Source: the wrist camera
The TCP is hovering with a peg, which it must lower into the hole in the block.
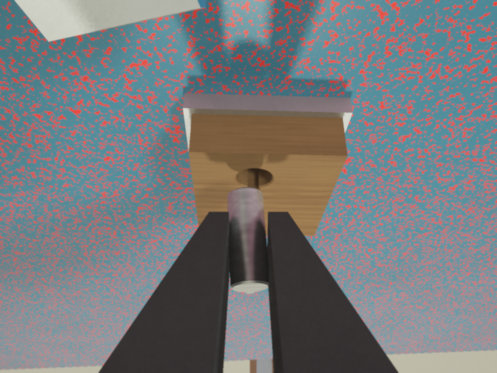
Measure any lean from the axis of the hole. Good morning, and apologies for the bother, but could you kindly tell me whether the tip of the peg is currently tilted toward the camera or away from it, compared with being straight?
Toward

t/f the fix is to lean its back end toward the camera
true

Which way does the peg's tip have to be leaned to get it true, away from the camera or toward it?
Away

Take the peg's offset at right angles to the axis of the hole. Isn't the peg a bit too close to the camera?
Yes

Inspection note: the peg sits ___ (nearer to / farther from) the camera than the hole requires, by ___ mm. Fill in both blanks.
Nearer to, 5 mm

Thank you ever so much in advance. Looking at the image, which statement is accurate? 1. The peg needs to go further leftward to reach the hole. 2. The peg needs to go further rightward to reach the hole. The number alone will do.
2

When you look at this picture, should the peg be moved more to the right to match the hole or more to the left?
right

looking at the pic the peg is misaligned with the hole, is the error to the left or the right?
to the left

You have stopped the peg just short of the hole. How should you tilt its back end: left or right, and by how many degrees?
Left, 3°
